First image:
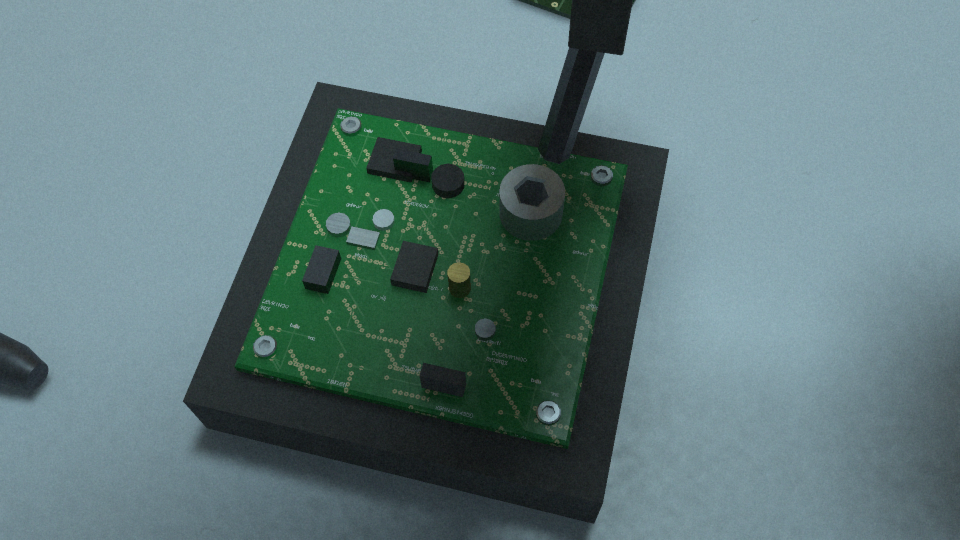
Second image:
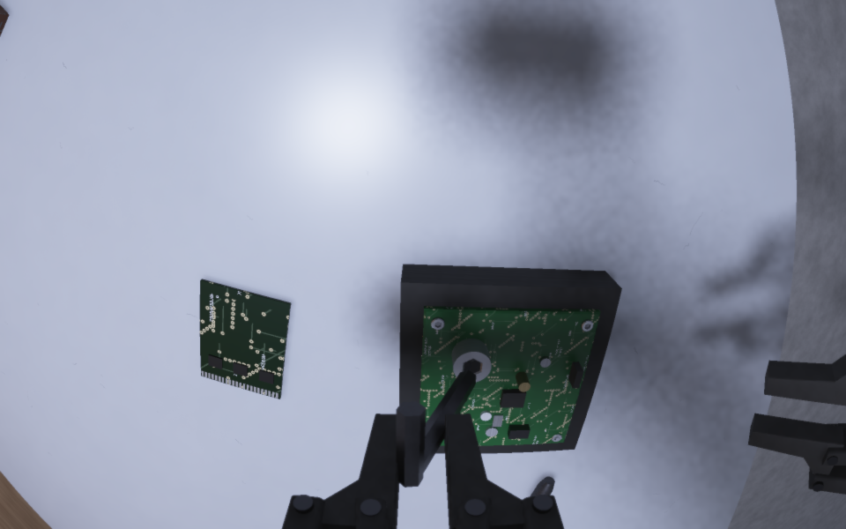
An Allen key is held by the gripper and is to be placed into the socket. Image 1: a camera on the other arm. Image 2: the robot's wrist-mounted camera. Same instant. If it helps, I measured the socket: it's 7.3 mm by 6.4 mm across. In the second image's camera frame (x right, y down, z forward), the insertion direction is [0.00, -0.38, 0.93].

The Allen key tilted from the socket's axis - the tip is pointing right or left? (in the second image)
Right
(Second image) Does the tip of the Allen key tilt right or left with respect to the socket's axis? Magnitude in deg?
19° right
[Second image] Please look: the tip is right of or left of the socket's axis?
Left
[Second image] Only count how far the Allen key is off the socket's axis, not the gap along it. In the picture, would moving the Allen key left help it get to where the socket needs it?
No
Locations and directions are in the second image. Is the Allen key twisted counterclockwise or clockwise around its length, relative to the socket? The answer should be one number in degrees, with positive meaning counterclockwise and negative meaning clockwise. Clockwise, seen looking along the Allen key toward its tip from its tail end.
2
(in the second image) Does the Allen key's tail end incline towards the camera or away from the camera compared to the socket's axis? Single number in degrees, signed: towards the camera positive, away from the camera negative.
13
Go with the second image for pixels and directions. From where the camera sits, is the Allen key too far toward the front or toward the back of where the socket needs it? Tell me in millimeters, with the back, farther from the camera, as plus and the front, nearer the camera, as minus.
-4.0 mm
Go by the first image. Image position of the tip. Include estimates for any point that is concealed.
(552, 155)
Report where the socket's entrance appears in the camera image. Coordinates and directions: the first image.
(532, 191)
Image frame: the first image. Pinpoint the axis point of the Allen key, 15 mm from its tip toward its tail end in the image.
(572, 96)
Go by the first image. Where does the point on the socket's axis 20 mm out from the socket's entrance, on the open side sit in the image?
(535, 138)
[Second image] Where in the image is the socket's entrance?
(472, 367)
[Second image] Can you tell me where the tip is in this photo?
(468, 377)
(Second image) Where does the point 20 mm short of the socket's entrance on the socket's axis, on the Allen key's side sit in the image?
(477, 401)
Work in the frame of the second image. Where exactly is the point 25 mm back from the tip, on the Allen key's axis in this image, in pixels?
(446, 413)
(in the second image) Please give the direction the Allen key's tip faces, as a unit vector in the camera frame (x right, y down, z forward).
[0.36, -0.21, 0.91]
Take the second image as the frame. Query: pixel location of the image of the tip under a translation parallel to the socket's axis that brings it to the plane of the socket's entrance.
(465, 360)
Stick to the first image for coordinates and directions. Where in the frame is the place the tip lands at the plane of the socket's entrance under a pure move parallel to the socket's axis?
(550, 183)
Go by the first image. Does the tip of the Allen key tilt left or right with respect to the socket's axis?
Left
